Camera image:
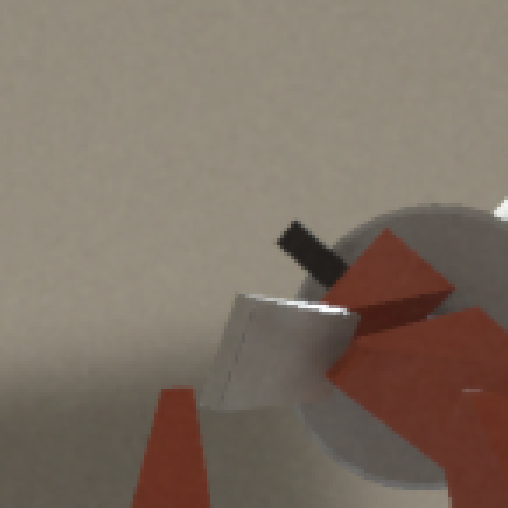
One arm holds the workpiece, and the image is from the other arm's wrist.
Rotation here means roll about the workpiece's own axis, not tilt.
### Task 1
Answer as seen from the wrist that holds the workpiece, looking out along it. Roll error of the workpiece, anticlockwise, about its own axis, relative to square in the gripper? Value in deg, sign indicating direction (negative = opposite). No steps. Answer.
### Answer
-22
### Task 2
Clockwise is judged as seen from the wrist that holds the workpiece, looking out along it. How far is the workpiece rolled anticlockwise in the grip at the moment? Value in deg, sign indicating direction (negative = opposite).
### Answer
-22
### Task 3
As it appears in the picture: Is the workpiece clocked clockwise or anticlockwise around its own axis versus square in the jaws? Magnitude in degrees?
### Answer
22° anticlockwise
